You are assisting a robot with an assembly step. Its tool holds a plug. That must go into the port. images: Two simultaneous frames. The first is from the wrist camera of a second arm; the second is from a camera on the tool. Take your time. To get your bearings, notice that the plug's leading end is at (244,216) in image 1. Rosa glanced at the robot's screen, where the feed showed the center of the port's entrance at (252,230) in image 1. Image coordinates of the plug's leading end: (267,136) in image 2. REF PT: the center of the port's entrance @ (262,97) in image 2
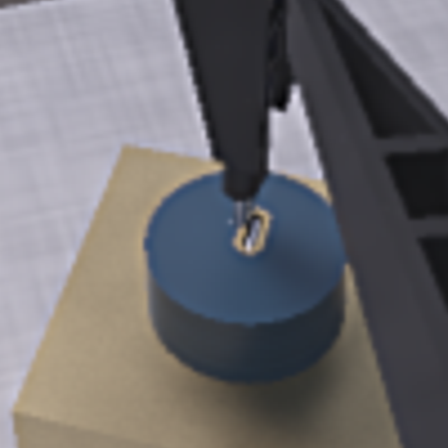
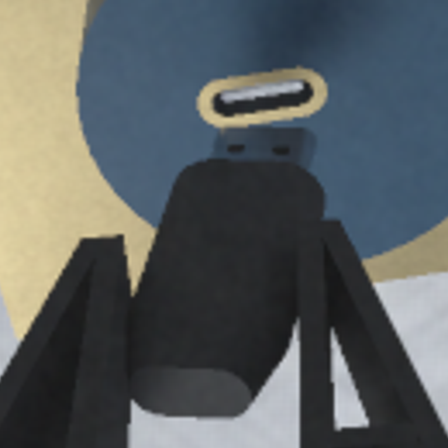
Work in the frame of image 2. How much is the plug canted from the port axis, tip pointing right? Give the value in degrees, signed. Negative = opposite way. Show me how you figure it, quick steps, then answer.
Tip at (267,136)
20 mm back along its center line: (217,301)
If it were straight, that would be at (269,293)
The difference has a component of 52.2 px left
At about 13.79 px/mm, that's 52.2 / 13.79 = 3.8 mm
Its back end leans asin(3.8 / 20) = 11° that way, so its tip points right
=> 11

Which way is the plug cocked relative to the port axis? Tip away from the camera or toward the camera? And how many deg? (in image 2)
toward, 3°

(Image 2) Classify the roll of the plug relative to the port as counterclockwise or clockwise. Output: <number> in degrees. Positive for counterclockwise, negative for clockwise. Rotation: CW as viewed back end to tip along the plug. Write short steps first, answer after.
Across its tip, its midline runs from (218,135) to (317,138)
Matched to the port, that would run from (218,138) to (316,134)
So it's rolled about 5° clockwise
=> -5

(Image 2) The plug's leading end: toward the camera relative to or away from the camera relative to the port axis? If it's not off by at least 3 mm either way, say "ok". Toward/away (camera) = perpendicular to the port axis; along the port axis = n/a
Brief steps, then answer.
Image 2: tip at (267,136), port at (262,97)
Image 1: tip at (244,216), port at (252,230)
Let g be the gap along the axis, d the offset away from image 2's camera, and s the offset to the right in image 2
s ≈ 0.4 mm
In image 2 it looks 3.2 mm out along the axis: 0.56 g + 0.83 d = 3.2
In image 1 it looks -1.5 mm across the axis (right is positive): -0.92 d - 0.39 s = -1.5
Solving: g = 3.5 mm, d = 1.5 mm
=> ok

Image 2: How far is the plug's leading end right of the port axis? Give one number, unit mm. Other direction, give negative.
0.4

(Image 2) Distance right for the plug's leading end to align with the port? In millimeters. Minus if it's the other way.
-0.4
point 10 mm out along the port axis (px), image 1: (252,191)
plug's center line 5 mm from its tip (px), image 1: (244,192)
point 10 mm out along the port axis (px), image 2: (262,168)
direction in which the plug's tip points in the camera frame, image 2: [0.10, -0.58, 0.81]
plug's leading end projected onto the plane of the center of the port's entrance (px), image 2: (267,112)
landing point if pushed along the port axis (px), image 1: (244,229)

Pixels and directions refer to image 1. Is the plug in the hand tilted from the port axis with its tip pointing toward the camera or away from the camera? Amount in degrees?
toward, 11°

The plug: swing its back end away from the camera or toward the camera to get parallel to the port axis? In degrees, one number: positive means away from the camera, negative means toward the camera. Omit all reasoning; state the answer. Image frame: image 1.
-11
